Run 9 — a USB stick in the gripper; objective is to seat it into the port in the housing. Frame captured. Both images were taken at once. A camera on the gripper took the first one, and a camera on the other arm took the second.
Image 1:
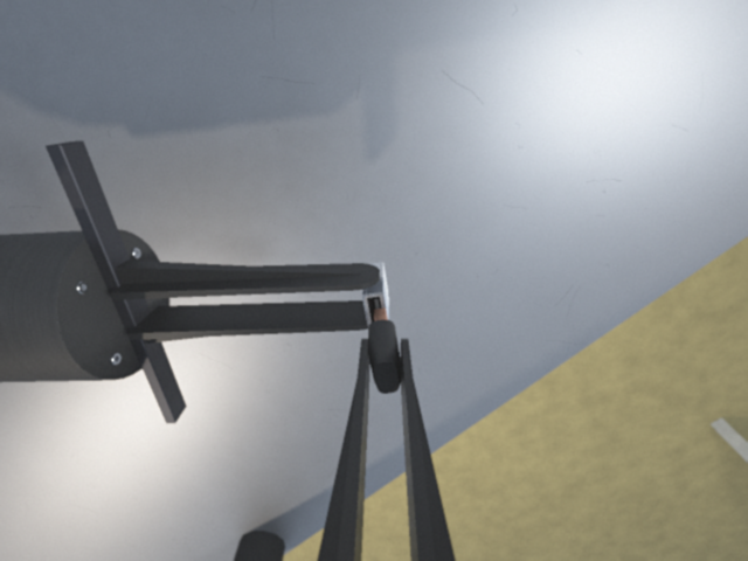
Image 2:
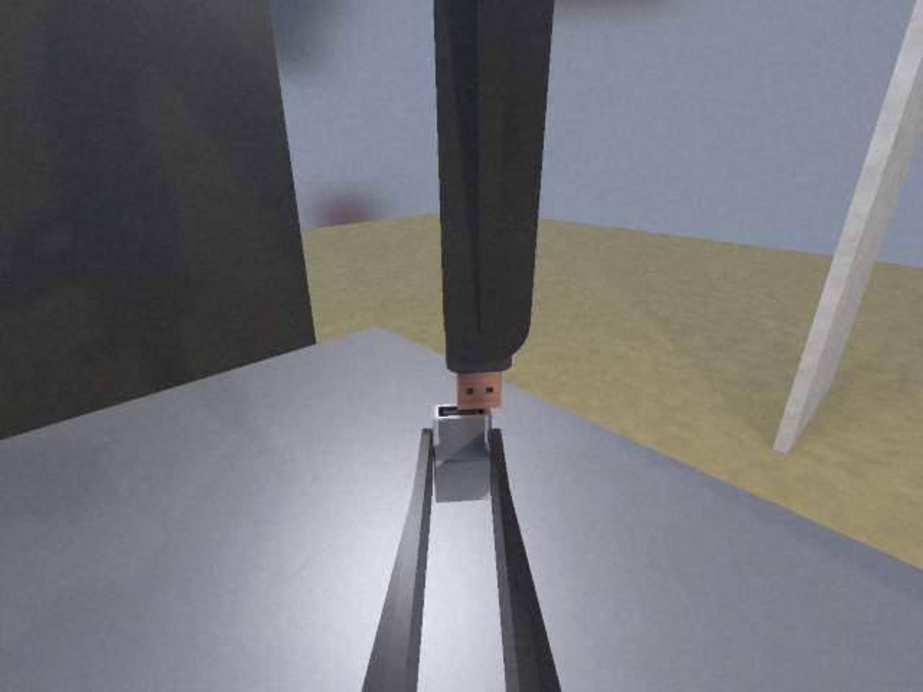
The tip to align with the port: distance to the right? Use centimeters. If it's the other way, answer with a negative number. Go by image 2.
-0.47
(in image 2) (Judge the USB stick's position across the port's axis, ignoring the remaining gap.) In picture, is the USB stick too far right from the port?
Yes
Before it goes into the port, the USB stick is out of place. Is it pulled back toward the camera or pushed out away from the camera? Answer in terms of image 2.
Pushed out
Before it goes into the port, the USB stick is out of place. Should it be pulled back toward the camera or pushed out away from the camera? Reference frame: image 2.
Pulled back
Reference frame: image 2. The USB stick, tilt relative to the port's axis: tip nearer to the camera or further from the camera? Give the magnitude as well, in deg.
nearer, 2.4 degrees
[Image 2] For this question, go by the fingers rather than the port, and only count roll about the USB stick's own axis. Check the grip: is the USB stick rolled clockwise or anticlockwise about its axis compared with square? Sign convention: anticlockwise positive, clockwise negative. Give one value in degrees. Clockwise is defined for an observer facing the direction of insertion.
8.3
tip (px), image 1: (382, 321)
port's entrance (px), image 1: (375, 310)
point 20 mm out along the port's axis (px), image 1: (374, 341)
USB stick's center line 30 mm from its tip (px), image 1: (386, 371)
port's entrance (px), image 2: (461, 410)
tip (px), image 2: (478, 405)
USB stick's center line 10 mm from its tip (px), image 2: (478, 372)
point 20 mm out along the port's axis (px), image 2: (461, 343)
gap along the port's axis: 0.03 cm
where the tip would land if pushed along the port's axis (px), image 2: (478, 406)
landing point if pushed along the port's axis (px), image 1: (382, 320)
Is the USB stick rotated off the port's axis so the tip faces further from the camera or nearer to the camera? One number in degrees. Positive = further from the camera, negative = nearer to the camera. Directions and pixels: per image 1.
0.6
